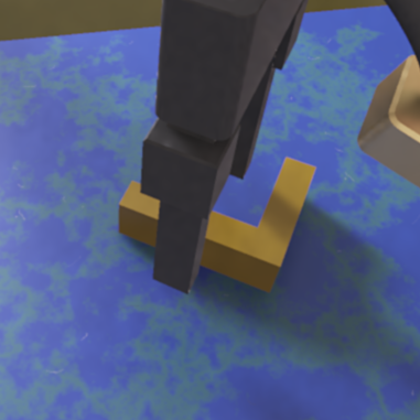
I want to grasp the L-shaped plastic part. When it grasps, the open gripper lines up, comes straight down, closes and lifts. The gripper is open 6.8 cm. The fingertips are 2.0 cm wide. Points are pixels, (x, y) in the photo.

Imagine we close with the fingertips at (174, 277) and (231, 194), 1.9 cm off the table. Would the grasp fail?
No
